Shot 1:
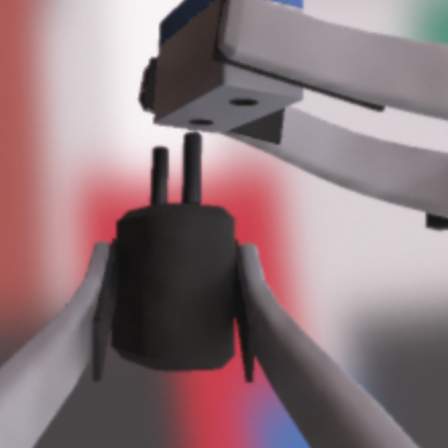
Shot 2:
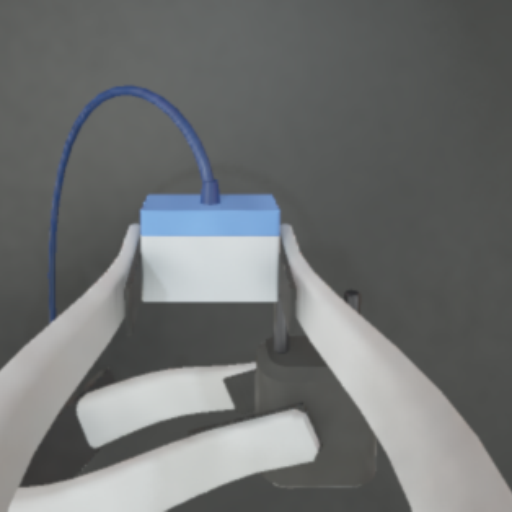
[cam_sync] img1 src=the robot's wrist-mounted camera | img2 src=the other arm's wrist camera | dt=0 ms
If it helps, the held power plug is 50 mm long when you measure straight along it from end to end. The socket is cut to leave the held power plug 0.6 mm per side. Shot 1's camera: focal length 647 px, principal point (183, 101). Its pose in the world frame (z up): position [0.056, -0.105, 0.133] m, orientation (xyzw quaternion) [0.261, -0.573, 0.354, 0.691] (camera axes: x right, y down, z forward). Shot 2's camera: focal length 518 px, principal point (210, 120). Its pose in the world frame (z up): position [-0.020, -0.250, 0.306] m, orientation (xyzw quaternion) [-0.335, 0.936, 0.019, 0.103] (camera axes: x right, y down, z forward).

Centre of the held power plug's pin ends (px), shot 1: (175, 140)
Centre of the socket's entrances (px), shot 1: (220, 113)
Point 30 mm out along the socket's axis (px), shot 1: (215, 269)
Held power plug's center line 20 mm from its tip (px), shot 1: (173, 225)
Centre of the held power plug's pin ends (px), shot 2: (317, 292)
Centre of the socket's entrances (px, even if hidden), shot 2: (210, 287)
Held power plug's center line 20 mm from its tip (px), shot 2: (315, 363)
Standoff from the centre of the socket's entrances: 0.3 mm
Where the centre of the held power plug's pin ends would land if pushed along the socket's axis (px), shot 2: (317, 291)
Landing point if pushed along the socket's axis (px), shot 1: (175, 139)
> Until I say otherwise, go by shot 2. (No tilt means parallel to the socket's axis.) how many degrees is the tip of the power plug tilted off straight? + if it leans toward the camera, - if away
-1.6°
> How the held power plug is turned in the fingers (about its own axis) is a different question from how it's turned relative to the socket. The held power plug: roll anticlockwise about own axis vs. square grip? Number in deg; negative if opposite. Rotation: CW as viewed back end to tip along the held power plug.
-23.6
